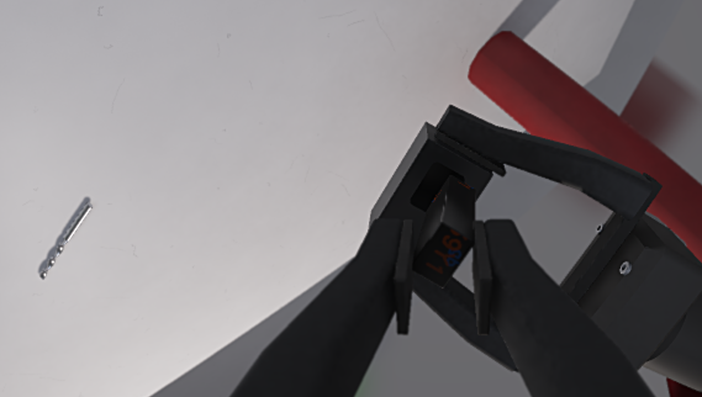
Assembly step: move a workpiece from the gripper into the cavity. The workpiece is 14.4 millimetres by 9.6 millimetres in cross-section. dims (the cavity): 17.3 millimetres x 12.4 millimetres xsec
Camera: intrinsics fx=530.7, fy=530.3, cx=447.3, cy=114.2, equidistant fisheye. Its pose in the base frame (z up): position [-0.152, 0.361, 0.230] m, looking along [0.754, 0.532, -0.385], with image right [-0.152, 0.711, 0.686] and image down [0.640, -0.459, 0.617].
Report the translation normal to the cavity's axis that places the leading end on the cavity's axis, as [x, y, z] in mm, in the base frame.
[0.9, -3.0, -2.2]

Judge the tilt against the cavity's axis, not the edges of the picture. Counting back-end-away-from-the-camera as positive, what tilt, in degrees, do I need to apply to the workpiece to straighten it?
6.9 degrees

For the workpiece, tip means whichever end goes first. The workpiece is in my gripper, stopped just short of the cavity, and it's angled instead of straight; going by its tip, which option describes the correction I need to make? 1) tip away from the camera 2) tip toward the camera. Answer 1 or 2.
2

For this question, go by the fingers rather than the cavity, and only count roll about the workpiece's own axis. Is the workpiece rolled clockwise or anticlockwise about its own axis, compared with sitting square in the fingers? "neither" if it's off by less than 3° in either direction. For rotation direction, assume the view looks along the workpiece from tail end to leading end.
clockwise

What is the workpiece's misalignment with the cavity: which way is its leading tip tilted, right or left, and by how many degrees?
Right, 6.1 degrees

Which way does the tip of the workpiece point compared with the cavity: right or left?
Right

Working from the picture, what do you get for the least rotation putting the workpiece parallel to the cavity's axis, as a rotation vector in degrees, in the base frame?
[-6, 7, 0]
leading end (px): (451, 200)
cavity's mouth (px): (437, 190)
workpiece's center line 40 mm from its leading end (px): (443, 249)
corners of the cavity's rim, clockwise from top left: (434, 160), (467, 178), (439, 219), (407, 202)
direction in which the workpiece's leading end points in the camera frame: [0.05, -0.13, 0.99]
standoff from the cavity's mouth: 10.2 mm
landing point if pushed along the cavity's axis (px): (448, 188)
